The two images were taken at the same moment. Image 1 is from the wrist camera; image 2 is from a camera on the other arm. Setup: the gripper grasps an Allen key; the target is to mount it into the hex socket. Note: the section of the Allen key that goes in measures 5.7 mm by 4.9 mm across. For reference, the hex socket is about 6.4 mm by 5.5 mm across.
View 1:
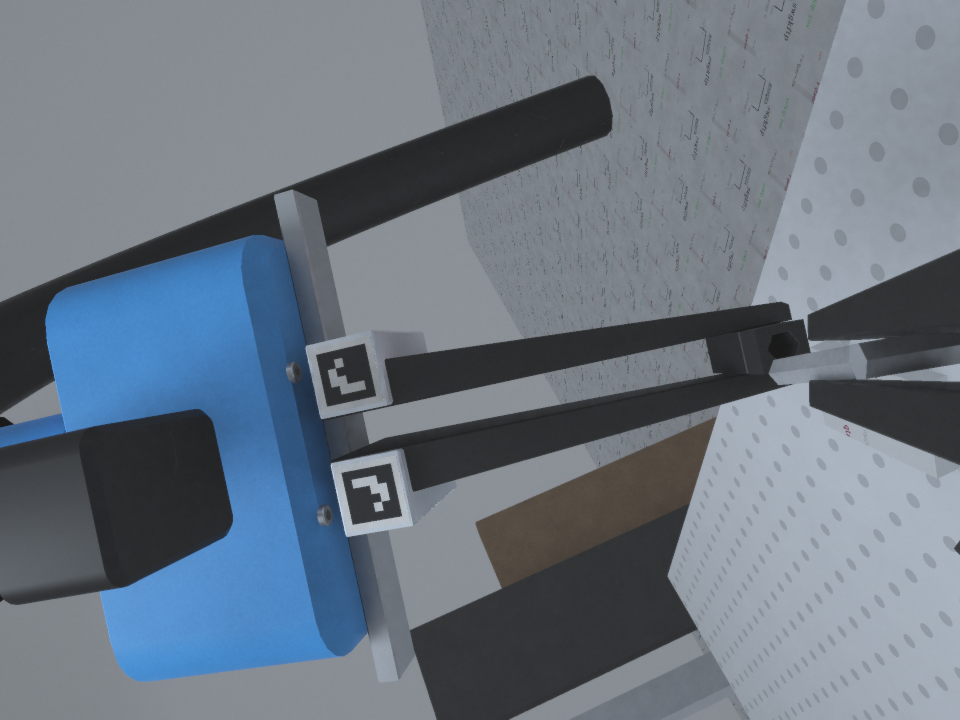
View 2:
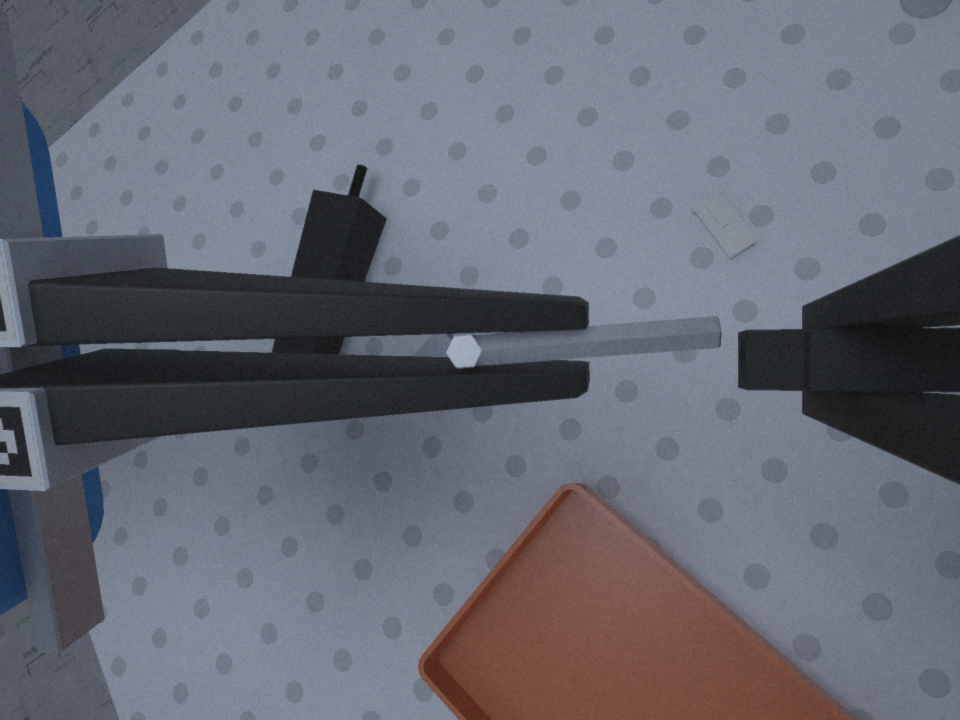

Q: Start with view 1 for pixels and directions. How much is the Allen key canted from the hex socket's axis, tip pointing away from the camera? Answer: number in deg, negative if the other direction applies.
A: 7
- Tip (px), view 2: x=718, y=331
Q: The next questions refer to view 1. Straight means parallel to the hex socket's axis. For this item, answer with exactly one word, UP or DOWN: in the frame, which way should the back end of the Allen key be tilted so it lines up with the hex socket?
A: DOWN
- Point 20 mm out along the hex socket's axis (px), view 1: x=836, y=342
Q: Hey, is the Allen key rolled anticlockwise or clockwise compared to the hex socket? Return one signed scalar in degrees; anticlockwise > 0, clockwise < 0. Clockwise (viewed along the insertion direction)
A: -3
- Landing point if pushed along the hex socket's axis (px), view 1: x=773, y=371
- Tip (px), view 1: x=782, y=371
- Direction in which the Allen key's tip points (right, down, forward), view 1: [0.11, 0.06, 0.99]
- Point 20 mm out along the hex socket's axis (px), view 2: x=614, y=360
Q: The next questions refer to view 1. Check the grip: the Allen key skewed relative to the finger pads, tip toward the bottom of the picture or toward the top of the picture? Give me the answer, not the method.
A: Down
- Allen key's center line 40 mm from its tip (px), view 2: x=463, y=351
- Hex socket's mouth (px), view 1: x=783, y=346
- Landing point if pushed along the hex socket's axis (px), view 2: x=745, y=331
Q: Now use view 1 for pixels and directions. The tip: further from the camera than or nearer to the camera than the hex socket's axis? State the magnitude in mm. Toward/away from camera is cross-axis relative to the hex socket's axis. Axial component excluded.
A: Nearer, 2.2 mm
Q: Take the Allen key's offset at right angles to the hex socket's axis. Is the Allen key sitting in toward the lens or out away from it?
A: in
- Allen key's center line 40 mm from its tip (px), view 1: x=880, y=357
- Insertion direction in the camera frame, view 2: [0.97, 0.00, -0.22]
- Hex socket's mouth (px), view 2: x=742, y=360
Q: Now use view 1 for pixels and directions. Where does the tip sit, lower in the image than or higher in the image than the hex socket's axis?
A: Lower
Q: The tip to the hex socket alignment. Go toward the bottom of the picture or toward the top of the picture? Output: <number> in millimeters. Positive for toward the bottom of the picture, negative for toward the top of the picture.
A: -4.9
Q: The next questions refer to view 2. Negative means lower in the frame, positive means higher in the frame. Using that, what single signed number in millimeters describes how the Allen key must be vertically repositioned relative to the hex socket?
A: -4.4 mm
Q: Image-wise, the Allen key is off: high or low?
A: High
